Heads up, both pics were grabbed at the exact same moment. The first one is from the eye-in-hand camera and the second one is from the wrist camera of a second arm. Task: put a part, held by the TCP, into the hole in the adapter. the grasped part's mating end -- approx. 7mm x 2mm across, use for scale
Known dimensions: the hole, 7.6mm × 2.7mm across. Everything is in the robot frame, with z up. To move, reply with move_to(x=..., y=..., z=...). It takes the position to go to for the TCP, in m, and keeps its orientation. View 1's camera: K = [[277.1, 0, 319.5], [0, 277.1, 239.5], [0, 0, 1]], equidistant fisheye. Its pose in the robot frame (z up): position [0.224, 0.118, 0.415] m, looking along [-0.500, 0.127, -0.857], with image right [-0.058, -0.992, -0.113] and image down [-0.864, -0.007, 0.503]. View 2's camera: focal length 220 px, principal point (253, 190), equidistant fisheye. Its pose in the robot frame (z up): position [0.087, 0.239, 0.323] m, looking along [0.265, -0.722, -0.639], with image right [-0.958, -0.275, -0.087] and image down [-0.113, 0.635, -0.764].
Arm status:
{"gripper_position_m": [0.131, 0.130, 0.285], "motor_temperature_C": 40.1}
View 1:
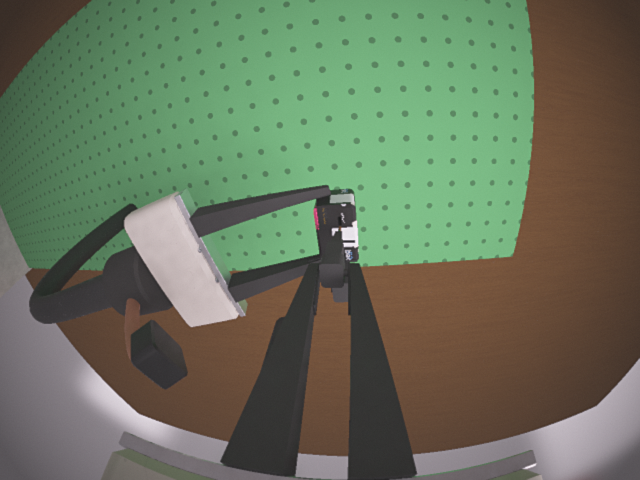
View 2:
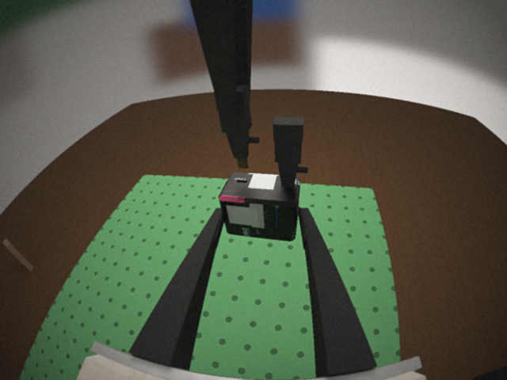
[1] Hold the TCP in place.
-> move_to(x=0.131, y=0.130, z=0.285)
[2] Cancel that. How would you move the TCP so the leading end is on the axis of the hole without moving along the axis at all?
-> move_to(x=0.133, y=0.131, z=0.285)
